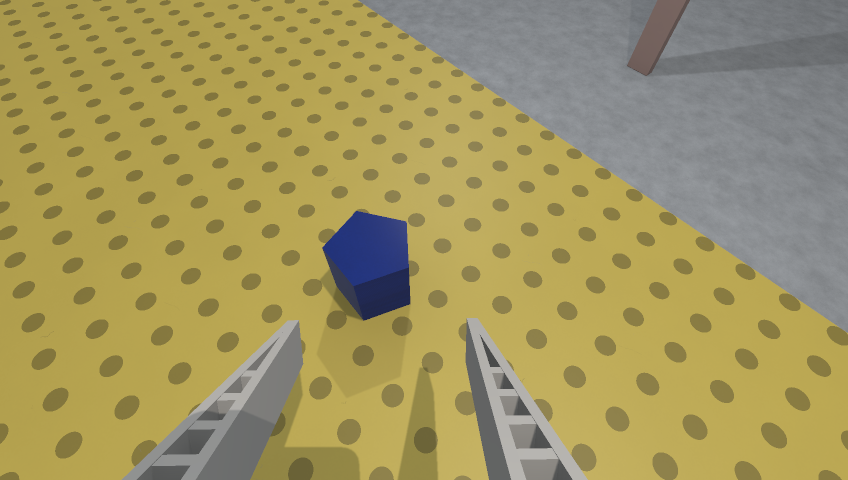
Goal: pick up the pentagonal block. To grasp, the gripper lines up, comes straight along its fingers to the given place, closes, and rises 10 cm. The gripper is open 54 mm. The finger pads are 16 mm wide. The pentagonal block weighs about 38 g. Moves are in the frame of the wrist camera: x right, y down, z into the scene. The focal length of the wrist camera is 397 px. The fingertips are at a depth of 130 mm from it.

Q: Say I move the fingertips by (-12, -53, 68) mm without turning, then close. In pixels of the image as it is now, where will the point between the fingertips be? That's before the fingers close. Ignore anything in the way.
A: (374, 201)

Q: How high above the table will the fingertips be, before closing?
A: 36 mm

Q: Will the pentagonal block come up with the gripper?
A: No.

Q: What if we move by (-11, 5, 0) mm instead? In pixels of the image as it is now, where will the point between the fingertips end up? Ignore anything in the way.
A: (351, 357)

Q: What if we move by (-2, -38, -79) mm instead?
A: (304, 201)
